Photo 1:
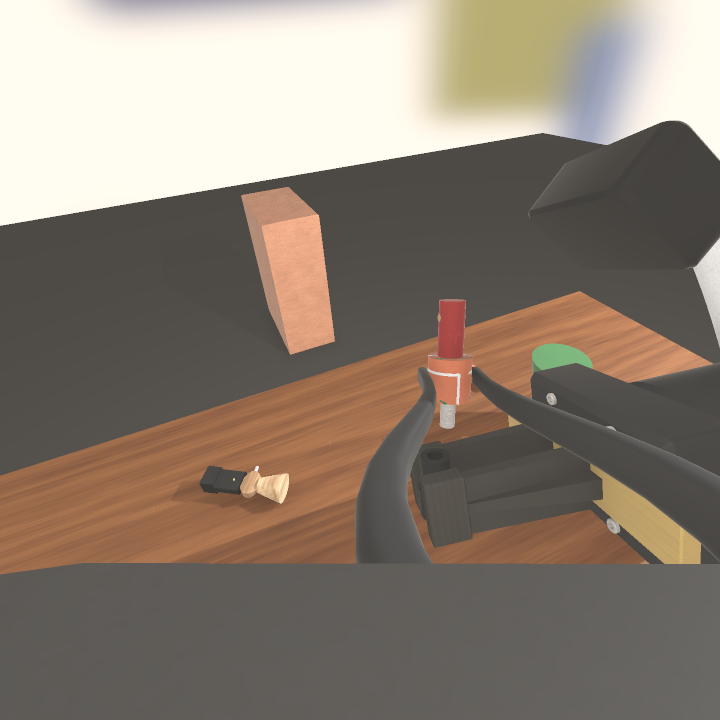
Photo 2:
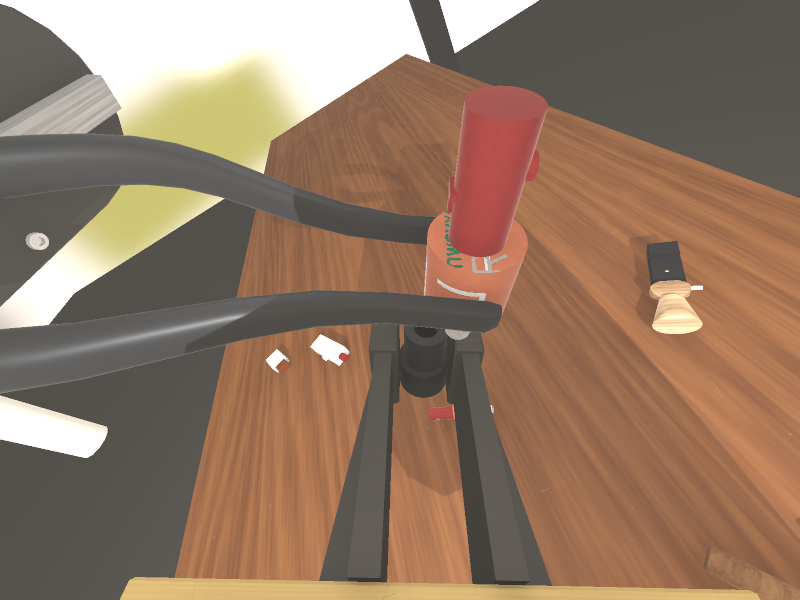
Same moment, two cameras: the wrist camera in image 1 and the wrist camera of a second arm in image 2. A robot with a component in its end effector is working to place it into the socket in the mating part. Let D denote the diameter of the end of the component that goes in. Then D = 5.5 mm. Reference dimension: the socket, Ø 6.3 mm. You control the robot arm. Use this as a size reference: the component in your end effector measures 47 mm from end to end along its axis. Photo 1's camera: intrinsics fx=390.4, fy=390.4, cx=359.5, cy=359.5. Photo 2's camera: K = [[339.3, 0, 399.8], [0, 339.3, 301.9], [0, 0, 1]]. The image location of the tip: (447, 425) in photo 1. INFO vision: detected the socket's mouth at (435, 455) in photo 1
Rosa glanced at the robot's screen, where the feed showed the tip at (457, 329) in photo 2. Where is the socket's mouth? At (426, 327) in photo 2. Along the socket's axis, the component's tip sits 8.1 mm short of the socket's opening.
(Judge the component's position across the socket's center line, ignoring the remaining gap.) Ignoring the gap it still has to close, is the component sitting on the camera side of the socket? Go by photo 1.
No
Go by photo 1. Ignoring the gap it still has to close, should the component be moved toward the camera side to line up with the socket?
Yes
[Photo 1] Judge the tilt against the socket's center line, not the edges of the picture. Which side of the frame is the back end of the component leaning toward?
Right
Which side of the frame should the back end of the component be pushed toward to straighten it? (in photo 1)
Left
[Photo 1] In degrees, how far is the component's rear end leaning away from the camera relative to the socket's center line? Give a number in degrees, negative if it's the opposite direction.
+1.3
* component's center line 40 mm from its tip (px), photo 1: (451, 320)
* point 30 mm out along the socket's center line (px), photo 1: (430, 377)
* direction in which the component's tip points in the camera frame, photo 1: [0.01, 0.97, 0.24]
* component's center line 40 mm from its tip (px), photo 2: (492, 161)
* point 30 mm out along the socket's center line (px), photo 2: (432, 229)
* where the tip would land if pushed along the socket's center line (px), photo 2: (453, 350)
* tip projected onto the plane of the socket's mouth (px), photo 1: (448, 445)
